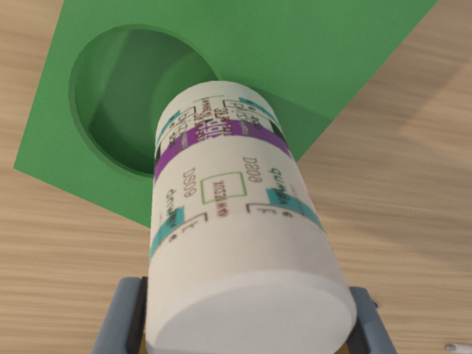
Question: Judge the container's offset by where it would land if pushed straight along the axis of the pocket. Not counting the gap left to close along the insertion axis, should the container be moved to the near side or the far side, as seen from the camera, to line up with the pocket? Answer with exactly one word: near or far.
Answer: near

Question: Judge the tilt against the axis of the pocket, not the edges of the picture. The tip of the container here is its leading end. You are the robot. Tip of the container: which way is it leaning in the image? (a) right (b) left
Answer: b

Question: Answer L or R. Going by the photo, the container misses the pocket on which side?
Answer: R

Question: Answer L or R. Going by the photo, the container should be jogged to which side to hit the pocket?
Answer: L

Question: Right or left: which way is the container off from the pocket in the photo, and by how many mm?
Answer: Right, 29.0 mm

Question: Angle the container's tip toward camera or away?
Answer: away
